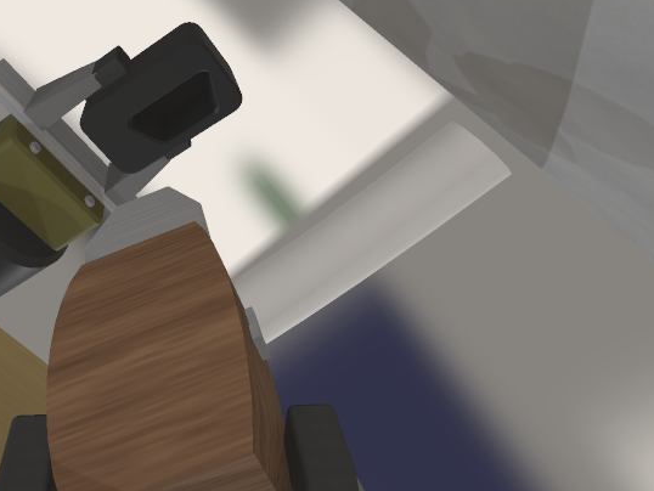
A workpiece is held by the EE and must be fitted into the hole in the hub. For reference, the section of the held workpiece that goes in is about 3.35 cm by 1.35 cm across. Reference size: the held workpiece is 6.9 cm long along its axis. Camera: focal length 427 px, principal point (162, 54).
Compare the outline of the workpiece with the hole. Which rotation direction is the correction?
Counterclockwise
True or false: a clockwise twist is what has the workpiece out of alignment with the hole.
True
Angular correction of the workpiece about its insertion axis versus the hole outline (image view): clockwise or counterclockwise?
counterclockwise
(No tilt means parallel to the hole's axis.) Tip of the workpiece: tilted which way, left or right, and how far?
6.0° to the left
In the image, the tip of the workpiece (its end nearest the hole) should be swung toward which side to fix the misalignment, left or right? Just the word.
right
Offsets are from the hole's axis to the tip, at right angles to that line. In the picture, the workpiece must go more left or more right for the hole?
More right
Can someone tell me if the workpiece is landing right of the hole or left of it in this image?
It's landing left of it.
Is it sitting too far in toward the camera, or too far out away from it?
Too far out away from it
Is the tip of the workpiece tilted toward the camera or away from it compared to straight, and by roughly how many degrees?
Toward the camera, 2.1°
